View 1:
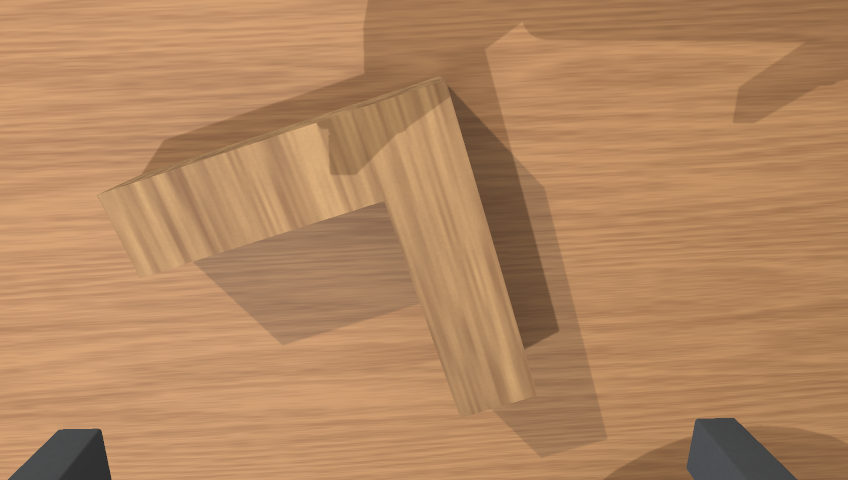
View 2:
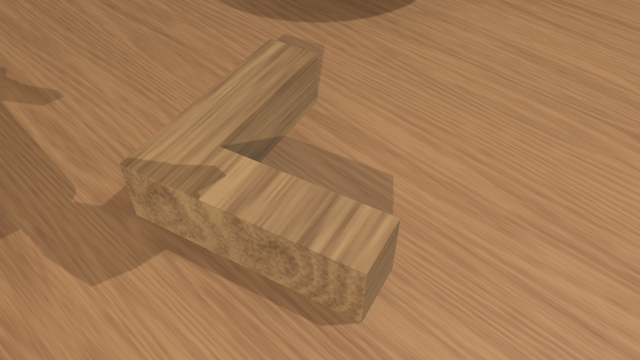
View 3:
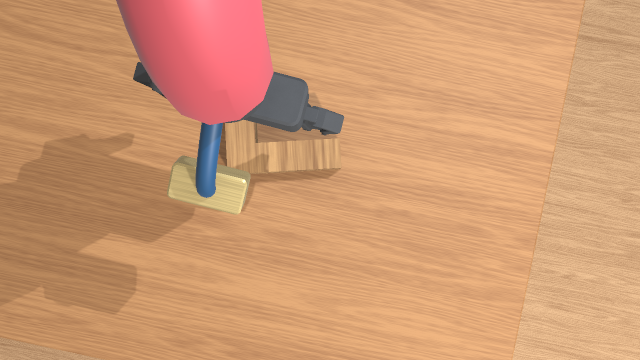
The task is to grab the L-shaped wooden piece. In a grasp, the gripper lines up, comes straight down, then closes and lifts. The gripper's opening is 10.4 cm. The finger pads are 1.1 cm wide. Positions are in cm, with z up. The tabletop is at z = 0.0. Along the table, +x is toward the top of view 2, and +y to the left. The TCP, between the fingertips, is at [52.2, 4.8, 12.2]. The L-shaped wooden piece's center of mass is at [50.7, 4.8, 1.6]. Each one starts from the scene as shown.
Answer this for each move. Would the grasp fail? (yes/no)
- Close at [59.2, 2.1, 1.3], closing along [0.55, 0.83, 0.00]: yes
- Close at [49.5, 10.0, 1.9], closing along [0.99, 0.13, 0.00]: yes
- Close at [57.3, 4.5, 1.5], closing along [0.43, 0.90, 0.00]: no
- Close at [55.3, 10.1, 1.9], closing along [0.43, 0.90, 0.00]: yes
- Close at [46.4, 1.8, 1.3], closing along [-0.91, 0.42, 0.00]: no
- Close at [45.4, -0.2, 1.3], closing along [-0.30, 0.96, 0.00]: yes
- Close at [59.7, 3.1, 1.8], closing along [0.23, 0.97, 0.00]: yes
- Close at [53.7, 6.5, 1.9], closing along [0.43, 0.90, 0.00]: no
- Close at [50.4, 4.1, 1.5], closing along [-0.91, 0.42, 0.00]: no
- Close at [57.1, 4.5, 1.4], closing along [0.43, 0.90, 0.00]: no
